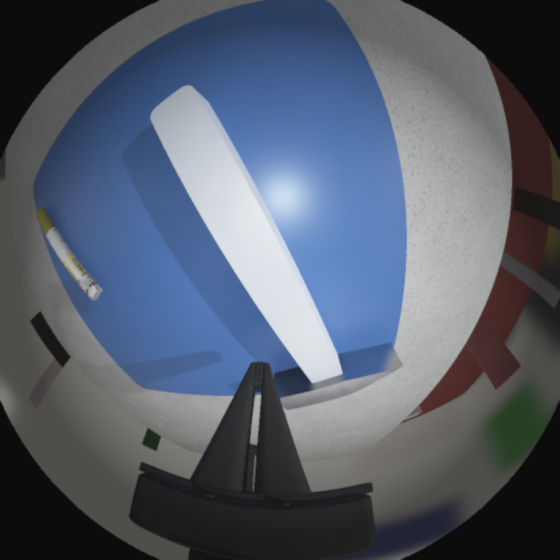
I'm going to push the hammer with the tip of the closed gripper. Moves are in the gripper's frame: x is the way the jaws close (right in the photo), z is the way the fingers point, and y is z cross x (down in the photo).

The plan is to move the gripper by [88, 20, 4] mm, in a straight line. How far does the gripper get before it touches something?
About 58 mm
